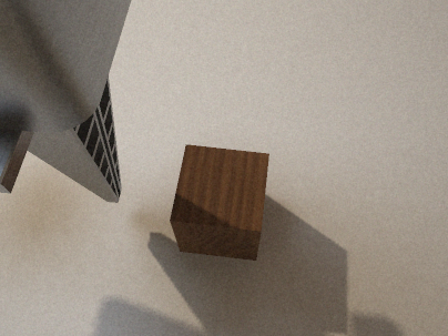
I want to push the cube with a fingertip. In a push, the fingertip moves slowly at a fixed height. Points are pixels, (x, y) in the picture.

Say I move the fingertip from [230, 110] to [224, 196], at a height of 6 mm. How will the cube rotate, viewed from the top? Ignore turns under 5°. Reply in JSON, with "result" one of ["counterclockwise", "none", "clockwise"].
{"result": "none"}
